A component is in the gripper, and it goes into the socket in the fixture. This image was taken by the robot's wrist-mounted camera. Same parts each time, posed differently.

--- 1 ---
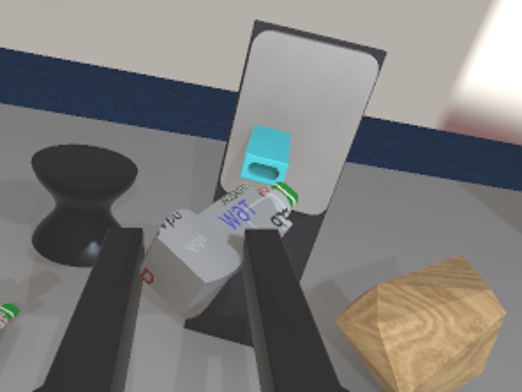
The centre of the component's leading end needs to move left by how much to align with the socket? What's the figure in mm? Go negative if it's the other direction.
+9

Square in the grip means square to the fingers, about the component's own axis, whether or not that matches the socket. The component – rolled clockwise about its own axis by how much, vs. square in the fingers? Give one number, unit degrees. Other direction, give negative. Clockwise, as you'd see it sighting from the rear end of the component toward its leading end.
+29

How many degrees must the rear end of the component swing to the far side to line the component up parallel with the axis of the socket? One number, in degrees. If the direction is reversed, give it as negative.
+1
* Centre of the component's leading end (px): (289, 191)
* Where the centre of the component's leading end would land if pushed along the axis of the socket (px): (289, 183)
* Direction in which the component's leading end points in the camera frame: [0.55, -0.39, 0.74]

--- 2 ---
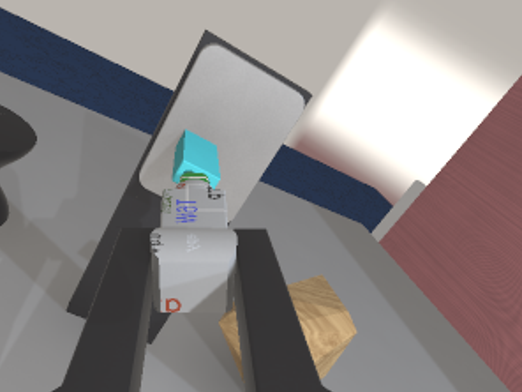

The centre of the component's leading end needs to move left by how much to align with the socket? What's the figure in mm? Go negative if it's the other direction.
-1

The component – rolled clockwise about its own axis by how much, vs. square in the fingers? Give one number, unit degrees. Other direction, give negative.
0

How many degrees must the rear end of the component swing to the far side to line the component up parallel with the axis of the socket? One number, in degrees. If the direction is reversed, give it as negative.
0
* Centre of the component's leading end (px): (194, 176)
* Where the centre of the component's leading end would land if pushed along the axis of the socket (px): (194, 170)
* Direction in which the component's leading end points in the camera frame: [-0.02, -0.51, 0.86]

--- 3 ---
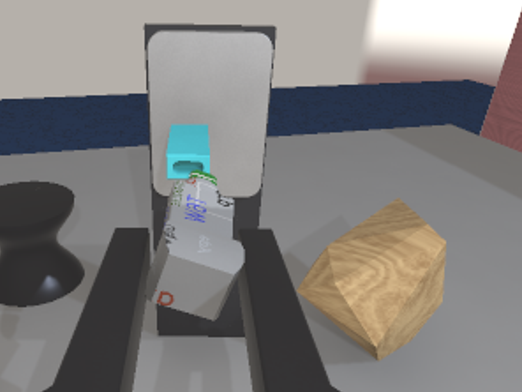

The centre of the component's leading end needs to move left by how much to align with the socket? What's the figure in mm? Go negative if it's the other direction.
+5

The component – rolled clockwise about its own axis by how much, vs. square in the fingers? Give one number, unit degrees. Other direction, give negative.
+18

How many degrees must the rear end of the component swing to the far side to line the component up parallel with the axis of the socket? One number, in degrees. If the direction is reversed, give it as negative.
0
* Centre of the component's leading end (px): (203, 175)
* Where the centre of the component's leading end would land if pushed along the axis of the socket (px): (203, 171)
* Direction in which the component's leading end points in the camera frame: [0.04, -0.51, 0.86]
